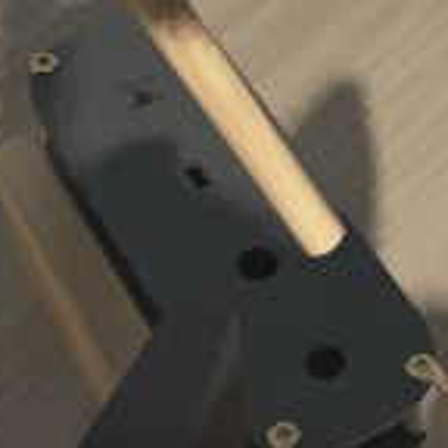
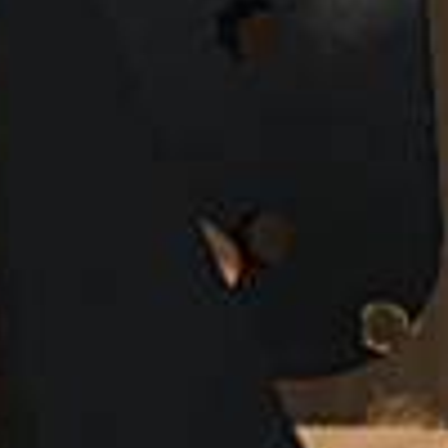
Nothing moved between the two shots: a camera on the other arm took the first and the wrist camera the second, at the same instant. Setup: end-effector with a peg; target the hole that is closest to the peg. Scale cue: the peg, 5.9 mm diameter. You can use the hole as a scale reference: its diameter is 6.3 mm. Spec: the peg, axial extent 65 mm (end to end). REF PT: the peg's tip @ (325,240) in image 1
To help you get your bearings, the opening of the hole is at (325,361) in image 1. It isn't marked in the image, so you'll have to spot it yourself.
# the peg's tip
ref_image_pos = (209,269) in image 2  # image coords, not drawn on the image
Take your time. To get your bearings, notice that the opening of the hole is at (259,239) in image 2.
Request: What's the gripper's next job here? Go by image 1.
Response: Tilt the peg's back end 27.3 degrees right and 13.8 degrees toward the camera, pivoting on its tip. Shift the peg 1 mm left and 2 mm away from the camera. Then slide it straight in.
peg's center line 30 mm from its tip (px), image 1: (201,64)
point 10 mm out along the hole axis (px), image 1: (323,323)
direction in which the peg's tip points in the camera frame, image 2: [0.60, 0.46, 0.65]
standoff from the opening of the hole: 31 mm
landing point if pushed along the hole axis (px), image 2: (259,259)
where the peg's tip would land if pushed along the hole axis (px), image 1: (330,371)
